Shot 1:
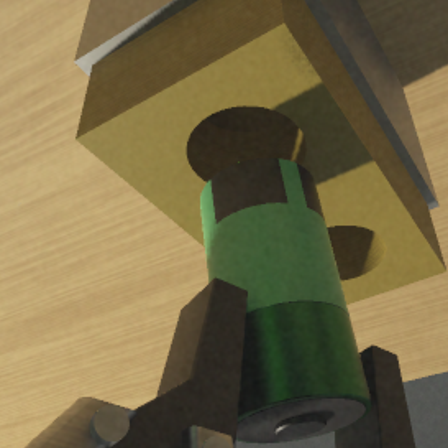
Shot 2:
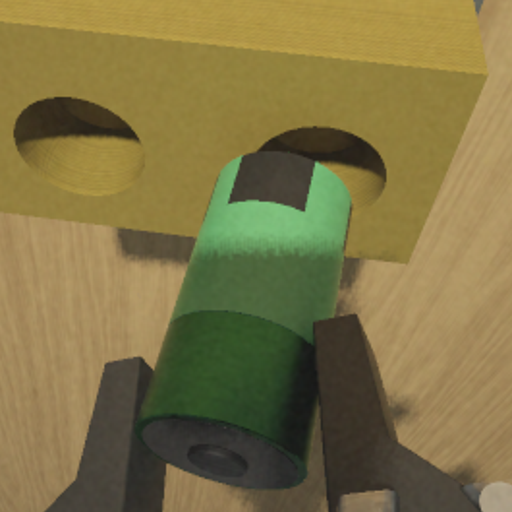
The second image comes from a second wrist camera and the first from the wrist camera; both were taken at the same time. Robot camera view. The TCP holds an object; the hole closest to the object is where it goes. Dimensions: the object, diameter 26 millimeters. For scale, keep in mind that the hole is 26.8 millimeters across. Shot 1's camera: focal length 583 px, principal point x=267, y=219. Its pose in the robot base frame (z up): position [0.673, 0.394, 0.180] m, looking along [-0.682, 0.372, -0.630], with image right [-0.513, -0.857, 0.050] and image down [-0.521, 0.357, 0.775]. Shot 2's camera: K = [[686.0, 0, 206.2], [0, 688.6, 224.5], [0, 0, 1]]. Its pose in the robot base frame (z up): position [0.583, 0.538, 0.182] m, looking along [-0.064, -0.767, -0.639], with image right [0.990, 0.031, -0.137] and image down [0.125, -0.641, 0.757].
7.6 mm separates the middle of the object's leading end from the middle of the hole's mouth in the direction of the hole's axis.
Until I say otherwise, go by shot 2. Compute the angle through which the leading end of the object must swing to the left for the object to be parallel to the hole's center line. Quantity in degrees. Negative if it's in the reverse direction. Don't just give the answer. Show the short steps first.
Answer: Leading end at x=282, y=198
50 mm back along its center line: x=218, y=456
If it were straight, that would be at x=259, y=458
The difference has a component of 41.8 px to the left
At about 6.97 px/mm, that's 41.8 / 6.97 = 6.0 mm
Its rear end leans asin(6.0 / 50) = 7° that way, so its leading end points to the right
Answer: 7
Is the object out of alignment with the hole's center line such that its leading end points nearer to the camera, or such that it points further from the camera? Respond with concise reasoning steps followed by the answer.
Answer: If it were straight, the object would be seen about 47° from end-on
It's seen about 50° from end-on
Its rear end leans 50 - 47 = 3° further from the camera, so its leading end points nearer to the camera
Answer: Nearer
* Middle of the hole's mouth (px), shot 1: x=246, y=152
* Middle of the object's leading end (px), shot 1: x=258, y=195
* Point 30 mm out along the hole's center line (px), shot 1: x=250, y=263
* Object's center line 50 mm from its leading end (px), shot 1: x=299, y=422
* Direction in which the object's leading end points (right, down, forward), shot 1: [-0.15, -0.81, 0.57]
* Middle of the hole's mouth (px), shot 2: x=316, y=178
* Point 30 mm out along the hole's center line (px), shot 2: x=310, y=306
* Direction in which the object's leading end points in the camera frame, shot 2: [0.25, -0.77, 0.59]
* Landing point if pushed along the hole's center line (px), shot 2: x=285, y=170
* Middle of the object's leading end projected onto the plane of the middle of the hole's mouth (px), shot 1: x=256, y=170
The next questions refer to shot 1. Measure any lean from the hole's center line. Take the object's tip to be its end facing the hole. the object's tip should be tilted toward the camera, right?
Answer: no
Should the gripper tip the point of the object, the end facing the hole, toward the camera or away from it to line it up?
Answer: Away from it
